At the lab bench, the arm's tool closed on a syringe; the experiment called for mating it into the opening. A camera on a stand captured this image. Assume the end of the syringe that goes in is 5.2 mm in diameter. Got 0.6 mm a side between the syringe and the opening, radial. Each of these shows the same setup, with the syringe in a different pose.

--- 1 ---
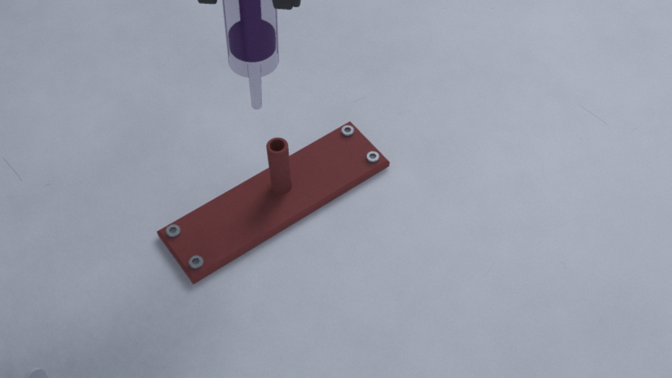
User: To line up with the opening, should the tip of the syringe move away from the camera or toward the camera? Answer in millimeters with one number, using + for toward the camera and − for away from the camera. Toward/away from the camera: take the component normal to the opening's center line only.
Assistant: 6.5
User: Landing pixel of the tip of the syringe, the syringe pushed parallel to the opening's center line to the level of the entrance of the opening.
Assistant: [260, 135]

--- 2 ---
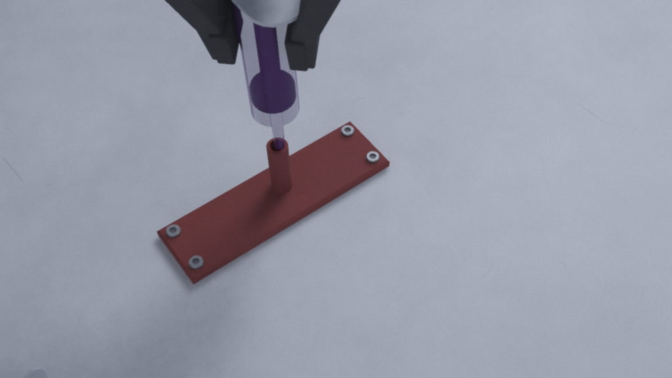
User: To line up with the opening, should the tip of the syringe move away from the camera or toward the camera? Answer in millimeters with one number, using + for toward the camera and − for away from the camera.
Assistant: -0.6
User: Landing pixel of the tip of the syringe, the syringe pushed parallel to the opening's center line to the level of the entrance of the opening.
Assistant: [279, 146]

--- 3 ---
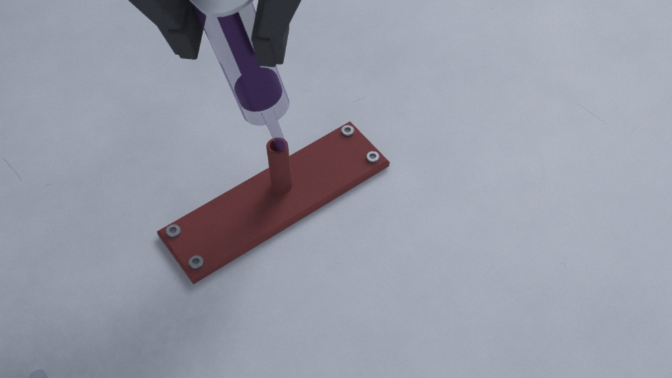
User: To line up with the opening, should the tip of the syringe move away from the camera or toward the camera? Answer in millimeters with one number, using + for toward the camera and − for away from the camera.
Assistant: -1.9
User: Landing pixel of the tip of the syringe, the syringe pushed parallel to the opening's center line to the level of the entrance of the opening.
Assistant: [282, 148]

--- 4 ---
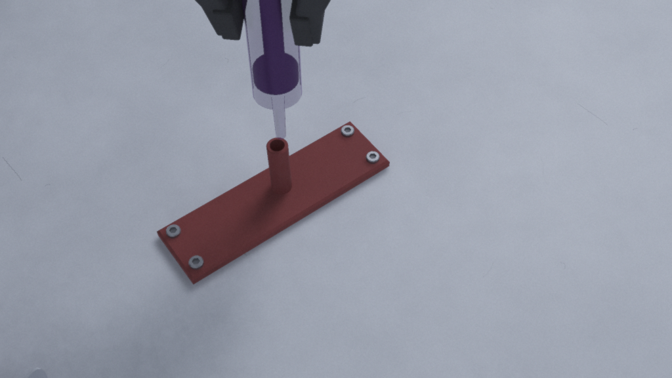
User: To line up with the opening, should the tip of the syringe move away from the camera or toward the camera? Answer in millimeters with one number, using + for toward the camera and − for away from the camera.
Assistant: 0.4
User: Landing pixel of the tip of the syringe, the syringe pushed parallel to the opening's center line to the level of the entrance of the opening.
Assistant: [281, 144]

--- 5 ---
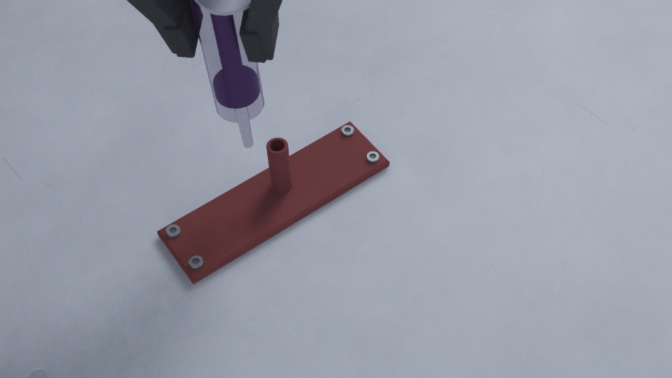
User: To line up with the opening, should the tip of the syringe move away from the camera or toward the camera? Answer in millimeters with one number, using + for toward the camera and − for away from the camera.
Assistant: 2.4
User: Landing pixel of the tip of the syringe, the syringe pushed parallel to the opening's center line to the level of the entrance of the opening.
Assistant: [248, 144]

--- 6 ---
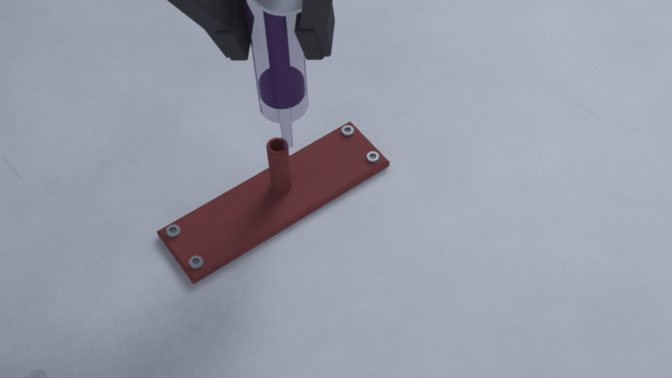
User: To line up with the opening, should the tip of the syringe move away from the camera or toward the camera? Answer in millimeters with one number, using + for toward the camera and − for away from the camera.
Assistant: -1.6
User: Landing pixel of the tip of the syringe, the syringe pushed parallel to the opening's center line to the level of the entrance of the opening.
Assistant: [288, 147]

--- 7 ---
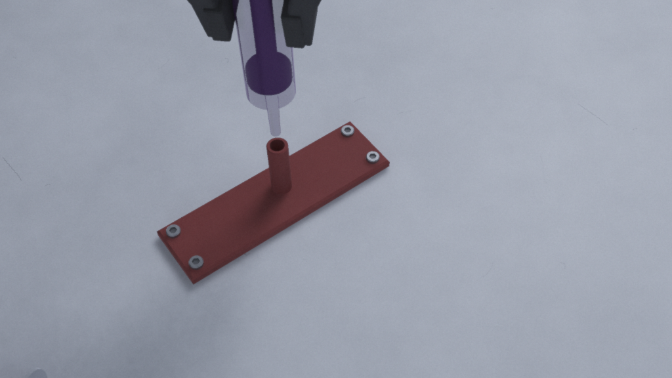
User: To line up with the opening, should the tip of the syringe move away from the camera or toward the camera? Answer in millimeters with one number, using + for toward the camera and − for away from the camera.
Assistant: 0.0
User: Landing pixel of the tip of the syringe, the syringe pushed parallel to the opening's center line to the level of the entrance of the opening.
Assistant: [277, 145]

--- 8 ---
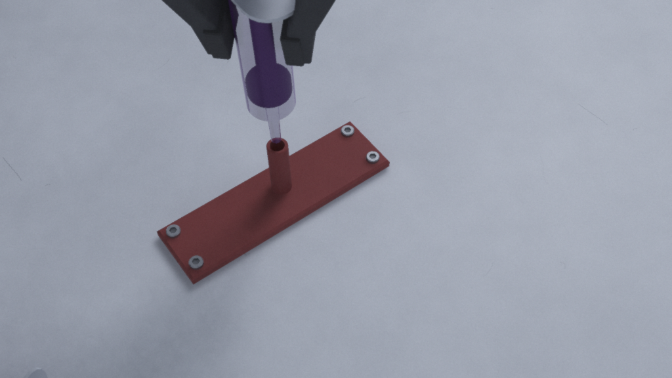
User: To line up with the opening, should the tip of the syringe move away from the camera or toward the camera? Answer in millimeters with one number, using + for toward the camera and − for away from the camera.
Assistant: 0.0
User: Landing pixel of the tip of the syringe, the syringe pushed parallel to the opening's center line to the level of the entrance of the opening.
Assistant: [276, 145]
